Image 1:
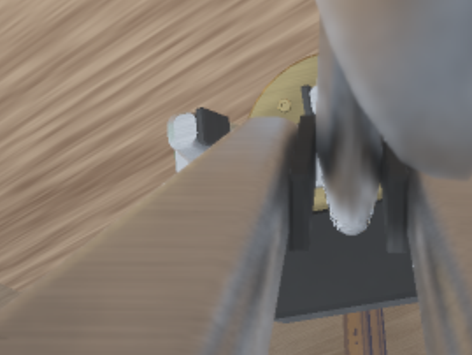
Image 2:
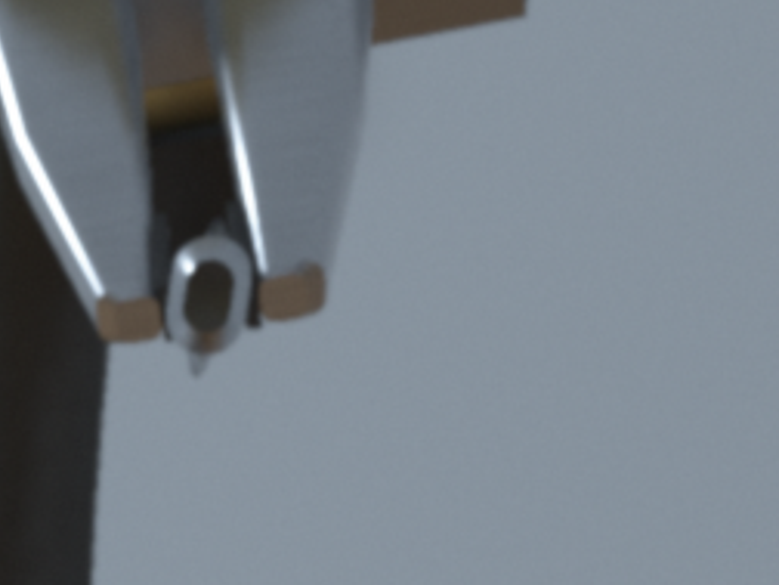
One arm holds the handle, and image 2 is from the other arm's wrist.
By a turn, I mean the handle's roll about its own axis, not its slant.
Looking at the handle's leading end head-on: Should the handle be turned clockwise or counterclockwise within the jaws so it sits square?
Counterclockwise
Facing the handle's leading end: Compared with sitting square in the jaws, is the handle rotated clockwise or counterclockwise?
Clockwise
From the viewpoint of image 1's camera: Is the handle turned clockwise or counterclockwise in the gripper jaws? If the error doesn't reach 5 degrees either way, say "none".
Counterclockwise
